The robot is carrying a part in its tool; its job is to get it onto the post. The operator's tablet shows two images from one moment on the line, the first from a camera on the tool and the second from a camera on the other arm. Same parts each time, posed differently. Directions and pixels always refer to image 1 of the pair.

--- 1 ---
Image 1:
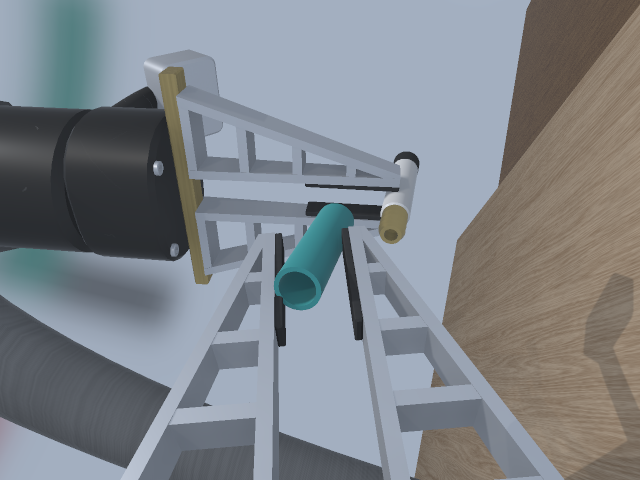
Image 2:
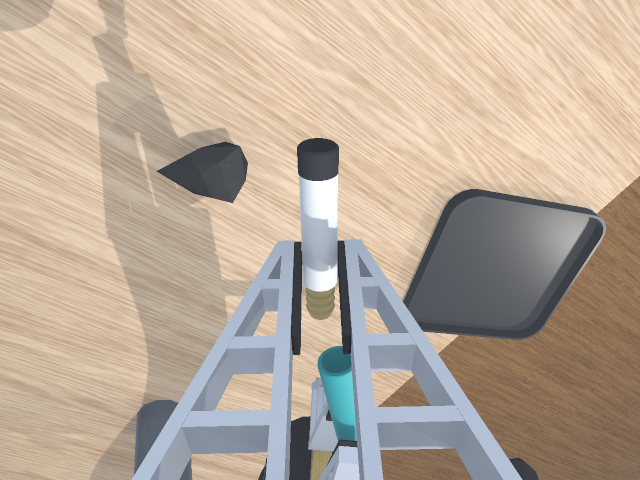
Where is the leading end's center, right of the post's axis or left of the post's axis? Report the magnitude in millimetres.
Left, 19 mm
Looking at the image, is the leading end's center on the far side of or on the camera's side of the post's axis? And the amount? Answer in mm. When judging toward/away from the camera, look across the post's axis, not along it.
Camera's side, 1 mm
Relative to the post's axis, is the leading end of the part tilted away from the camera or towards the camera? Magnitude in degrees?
Away, 10 deg
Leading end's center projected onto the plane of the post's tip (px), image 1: [337, 216]
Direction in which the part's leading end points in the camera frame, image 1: [0.23, -0.40, 0.89]

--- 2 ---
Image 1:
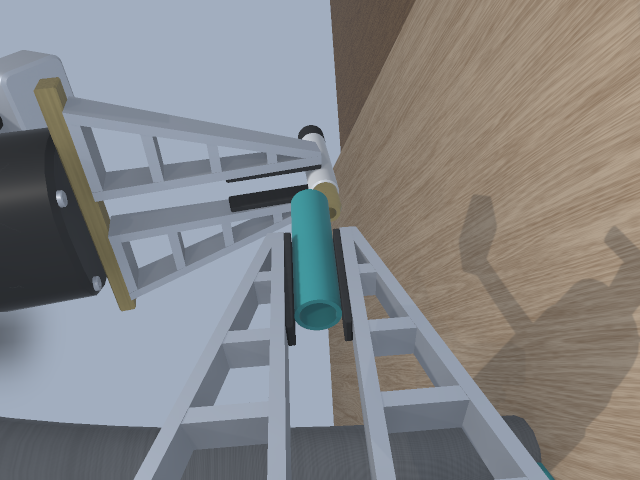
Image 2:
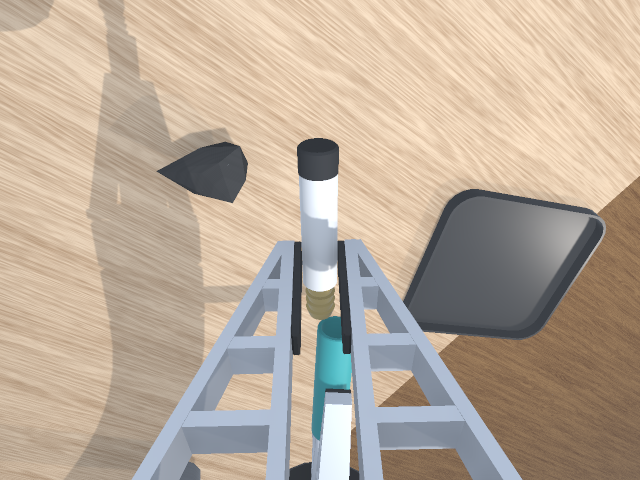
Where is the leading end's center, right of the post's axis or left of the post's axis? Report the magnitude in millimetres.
Left, 6 mm
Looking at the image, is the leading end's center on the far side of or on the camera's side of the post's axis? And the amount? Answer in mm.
Camera's side, 6 mm
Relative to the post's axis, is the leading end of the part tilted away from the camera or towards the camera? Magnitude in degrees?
Towards, 3 deg
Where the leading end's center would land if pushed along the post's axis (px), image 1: [309, 202]
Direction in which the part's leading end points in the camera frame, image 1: [-0.06, -0.67, 0.74]

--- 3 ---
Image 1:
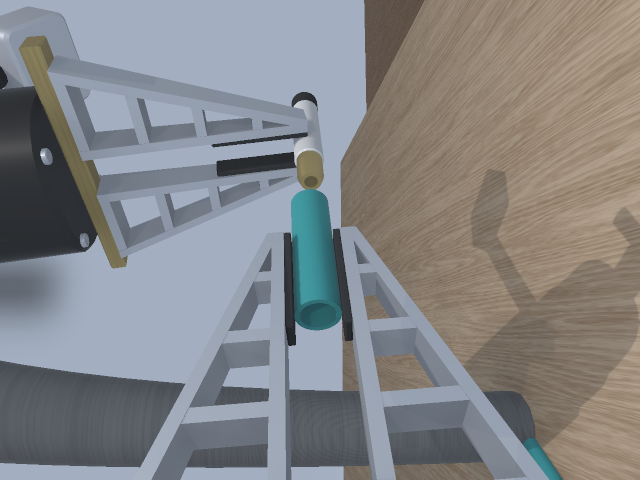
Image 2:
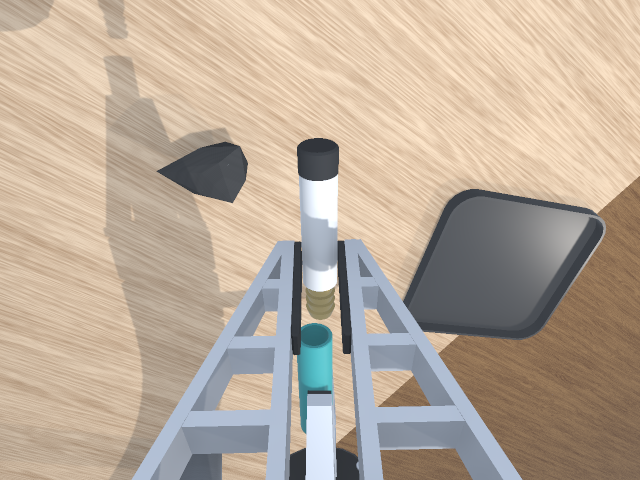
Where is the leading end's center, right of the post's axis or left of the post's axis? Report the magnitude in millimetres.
Left, 1 mm
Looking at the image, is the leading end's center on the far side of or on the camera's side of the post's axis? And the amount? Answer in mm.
Far side, 2 mm
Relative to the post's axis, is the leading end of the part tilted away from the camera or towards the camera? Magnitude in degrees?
0 deg
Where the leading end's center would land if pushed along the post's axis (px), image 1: [308, 187]
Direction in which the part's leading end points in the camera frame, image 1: [-0.06, -0.67, 0.74]

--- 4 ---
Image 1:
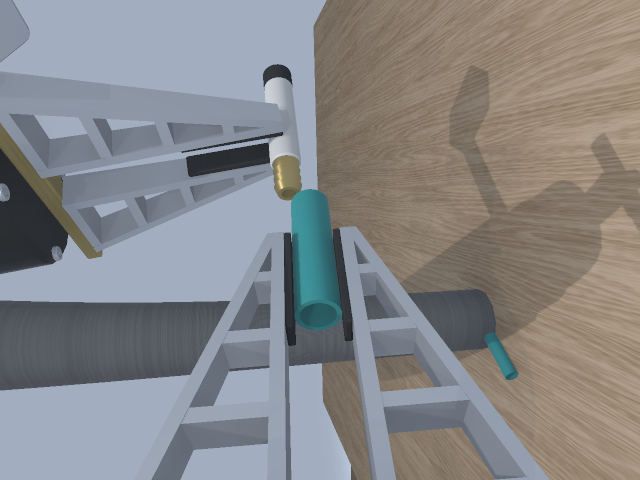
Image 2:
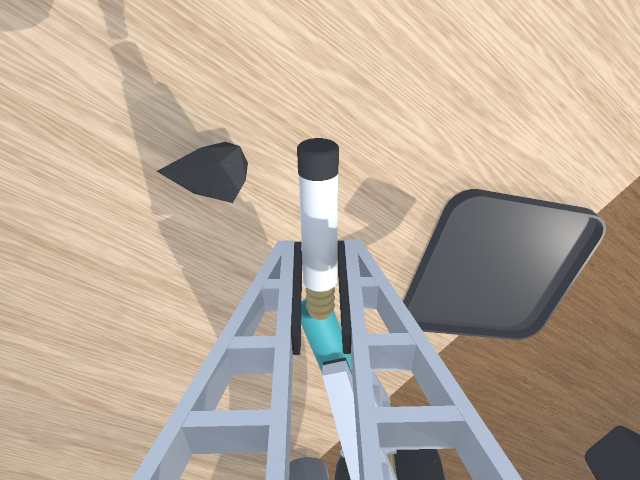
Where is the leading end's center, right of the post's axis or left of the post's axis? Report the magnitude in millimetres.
Right, 6 mm
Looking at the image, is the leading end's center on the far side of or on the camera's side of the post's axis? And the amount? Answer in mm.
Far side, 3 mm
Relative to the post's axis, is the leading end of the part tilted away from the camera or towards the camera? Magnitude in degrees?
Away, 17 deg
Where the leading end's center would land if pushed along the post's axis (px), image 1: [308, 196]
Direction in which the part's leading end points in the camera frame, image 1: [-0.06, -0.67, 0.74]

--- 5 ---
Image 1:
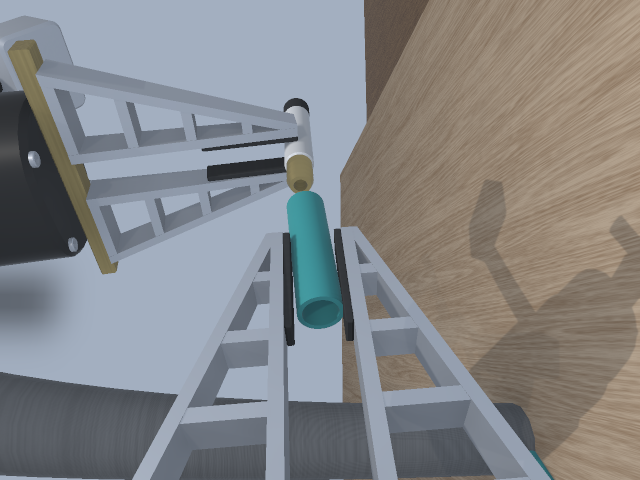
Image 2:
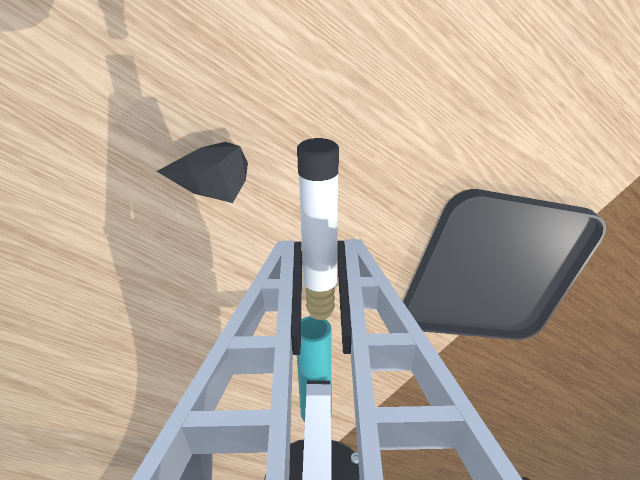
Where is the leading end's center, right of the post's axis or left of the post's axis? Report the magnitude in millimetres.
Right, 1 mm
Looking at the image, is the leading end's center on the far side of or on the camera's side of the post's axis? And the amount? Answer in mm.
Far side, 3 mm
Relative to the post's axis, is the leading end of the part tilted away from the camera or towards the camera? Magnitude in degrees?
0 deg
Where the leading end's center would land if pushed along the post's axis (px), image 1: [304, 191]
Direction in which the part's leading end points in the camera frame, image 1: [-0.11, -0.64, 0.76]

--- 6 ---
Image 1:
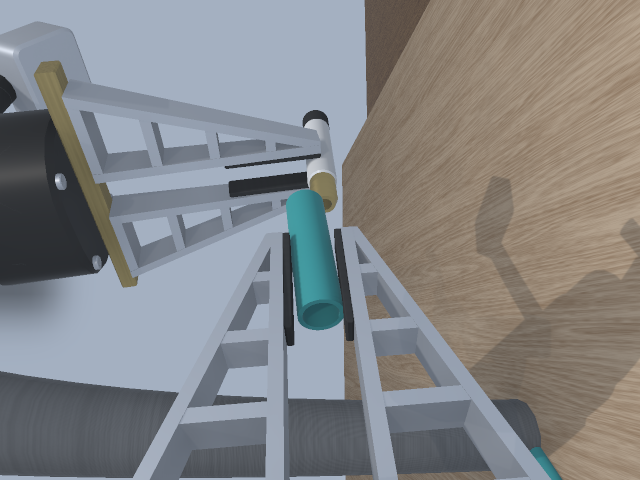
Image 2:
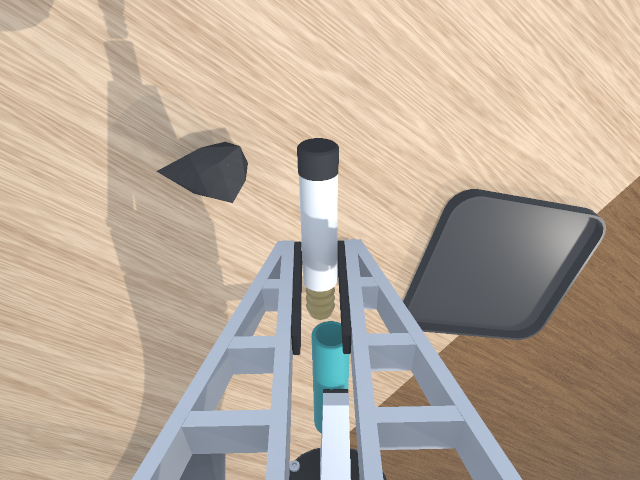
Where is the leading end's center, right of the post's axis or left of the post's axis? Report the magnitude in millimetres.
Left, 7 mm
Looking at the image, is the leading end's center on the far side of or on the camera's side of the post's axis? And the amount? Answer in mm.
Camera's side, 3 mm
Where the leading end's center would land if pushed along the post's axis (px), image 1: [304, 198]
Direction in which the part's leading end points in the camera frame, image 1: [-0.11, -0.66, 0.74]
